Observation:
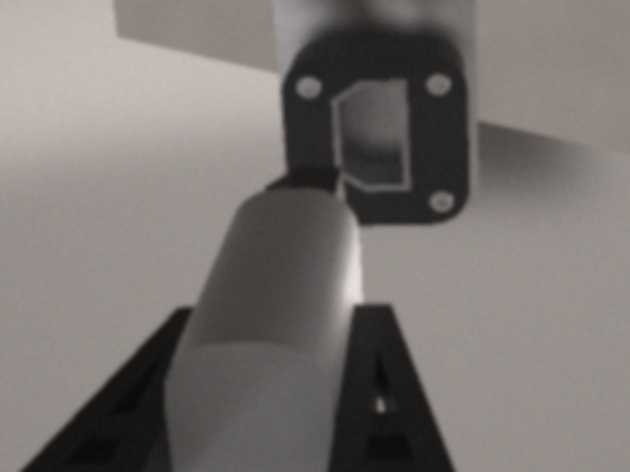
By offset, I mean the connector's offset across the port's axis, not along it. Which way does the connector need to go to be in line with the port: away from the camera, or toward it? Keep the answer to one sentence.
It needs to go away from the camera.

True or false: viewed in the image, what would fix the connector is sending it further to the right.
True

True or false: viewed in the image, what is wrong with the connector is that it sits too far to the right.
False
